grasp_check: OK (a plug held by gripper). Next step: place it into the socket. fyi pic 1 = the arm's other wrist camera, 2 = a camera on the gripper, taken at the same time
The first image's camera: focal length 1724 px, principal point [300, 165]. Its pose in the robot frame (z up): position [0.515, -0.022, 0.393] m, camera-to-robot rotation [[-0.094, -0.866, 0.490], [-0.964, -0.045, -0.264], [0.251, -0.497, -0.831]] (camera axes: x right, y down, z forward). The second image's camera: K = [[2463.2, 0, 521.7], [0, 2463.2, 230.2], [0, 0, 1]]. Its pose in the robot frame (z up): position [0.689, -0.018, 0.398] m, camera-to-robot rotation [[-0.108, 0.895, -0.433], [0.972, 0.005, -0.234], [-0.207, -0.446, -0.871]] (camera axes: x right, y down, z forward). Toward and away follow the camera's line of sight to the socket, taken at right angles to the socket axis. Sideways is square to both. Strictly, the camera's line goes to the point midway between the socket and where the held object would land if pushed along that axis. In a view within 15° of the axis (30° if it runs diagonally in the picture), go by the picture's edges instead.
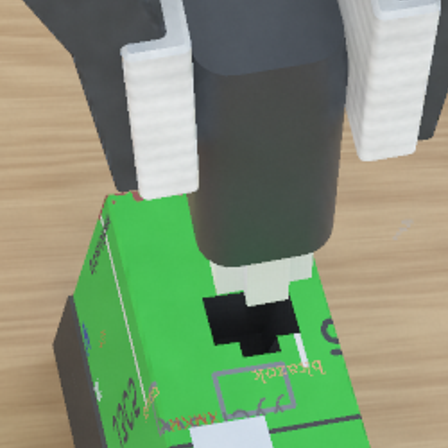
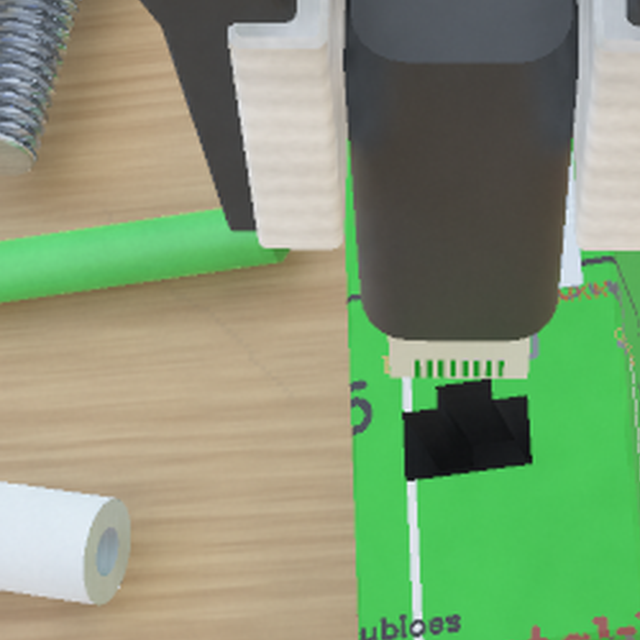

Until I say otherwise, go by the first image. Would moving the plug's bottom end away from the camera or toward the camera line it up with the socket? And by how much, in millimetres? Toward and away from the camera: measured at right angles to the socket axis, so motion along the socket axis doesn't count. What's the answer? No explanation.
3 mm away
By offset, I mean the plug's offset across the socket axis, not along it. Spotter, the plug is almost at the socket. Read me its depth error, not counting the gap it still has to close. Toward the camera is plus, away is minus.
+3 mm
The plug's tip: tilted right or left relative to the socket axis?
right
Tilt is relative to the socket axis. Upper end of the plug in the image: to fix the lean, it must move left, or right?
right
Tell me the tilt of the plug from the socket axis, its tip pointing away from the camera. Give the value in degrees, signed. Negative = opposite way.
8.3
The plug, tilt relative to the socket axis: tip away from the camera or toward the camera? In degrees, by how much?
8.3 deg away
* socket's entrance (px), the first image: [251, 315]
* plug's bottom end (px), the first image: [258, 262]
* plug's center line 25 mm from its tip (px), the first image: [259, 167]
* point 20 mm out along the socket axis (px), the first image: [288, 245]
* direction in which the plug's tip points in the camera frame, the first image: [-0.03, 0.46, 0.89]
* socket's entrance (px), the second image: [466, 438]
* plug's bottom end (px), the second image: [459, 344]
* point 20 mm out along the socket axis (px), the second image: [413, 350]
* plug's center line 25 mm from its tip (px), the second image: [460, 205]
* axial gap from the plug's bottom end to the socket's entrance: 18 mm
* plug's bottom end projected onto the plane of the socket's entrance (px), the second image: [504, 424]
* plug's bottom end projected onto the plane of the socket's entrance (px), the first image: [226, 325]
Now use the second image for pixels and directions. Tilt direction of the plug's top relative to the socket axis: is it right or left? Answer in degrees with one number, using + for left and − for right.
-12.0
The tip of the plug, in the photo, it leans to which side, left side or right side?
left
